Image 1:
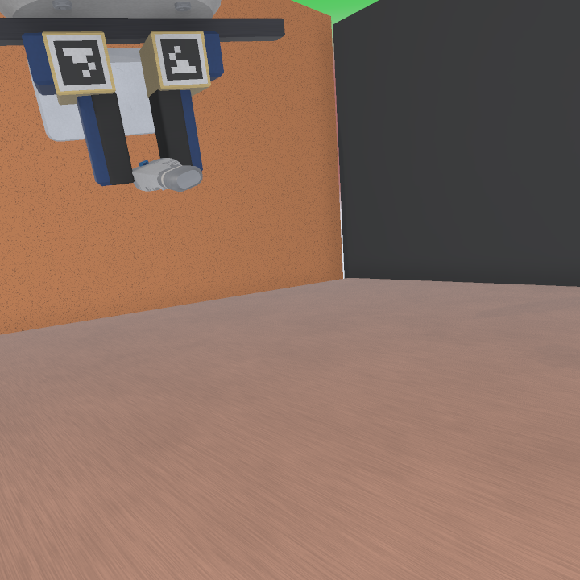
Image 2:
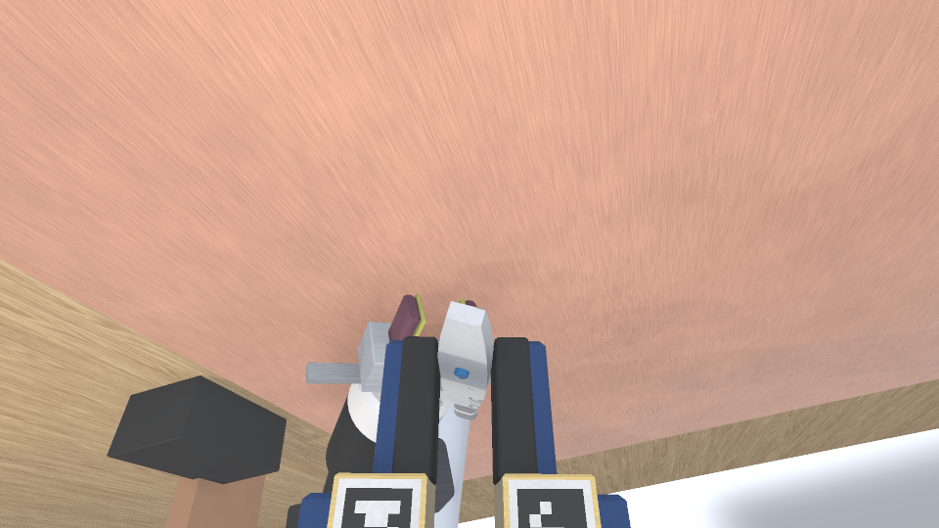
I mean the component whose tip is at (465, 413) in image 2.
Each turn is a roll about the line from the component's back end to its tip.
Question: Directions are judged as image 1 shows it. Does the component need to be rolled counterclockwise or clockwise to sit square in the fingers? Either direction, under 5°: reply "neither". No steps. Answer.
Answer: Clockwise
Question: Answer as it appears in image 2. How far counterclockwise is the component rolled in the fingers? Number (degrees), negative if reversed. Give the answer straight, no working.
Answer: -15
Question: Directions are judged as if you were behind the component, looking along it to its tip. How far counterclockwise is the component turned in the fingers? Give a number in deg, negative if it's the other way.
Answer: -15
